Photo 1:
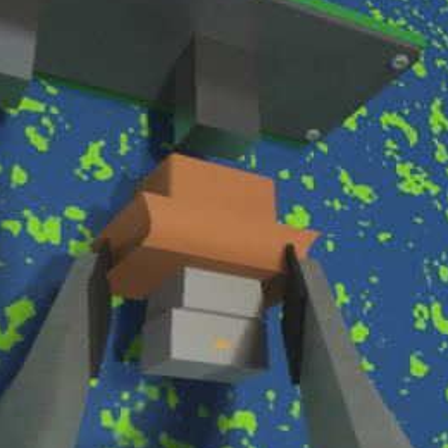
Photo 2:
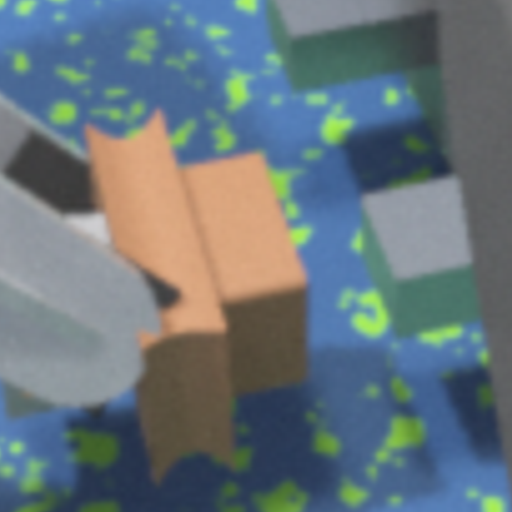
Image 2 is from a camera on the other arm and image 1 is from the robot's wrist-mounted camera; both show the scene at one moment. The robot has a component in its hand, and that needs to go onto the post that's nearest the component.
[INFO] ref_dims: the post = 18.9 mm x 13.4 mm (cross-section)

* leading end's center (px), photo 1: [202, 186]
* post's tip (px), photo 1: [217, 143]
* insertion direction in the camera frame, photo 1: [-0.01, -0.89, 0.46]
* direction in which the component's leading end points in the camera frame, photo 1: [-0.01, -0.89, 0.46]
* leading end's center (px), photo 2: [284, 264]
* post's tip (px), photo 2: [378, 267]
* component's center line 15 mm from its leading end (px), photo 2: [192, 283]
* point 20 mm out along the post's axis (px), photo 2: [255, 294]
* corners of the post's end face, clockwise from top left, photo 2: [360, 196], [396, 280], [396, 340], [361, 255]
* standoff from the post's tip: 0.0140 m
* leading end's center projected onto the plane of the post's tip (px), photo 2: [369, 245]
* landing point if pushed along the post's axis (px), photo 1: [201, 139]
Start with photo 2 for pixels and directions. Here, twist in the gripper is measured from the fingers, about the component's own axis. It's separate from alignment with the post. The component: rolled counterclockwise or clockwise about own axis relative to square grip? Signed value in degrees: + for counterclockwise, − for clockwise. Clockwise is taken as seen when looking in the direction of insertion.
-28.0
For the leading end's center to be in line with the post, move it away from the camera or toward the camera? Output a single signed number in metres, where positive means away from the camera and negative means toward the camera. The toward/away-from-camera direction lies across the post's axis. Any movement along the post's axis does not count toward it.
-0.0032
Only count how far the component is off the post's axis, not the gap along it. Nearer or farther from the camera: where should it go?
nearer
